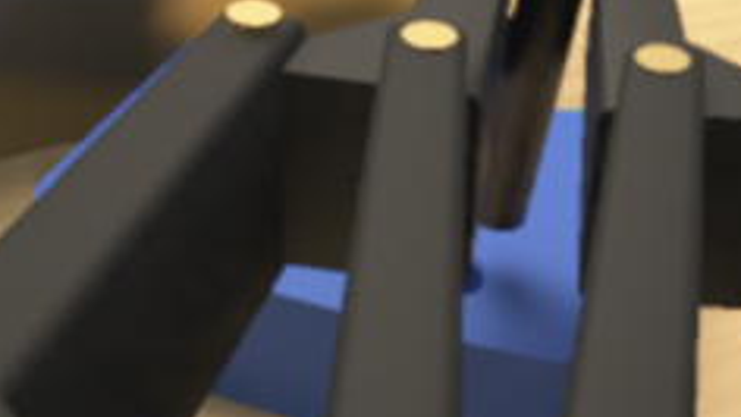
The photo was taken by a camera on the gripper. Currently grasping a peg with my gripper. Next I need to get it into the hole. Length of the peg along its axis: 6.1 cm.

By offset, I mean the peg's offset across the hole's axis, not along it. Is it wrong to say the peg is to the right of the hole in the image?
No

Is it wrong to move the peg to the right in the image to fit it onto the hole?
Yes

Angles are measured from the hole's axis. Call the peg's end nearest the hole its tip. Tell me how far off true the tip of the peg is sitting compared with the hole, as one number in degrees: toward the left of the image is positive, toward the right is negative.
6.6°

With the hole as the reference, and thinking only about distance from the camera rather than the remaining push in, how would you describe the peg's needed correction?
Closer to the camera

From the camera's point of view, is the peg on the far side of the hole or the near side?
The far side

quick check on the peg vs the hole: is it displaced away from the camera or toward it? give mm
away from the camera, 2.0 mm
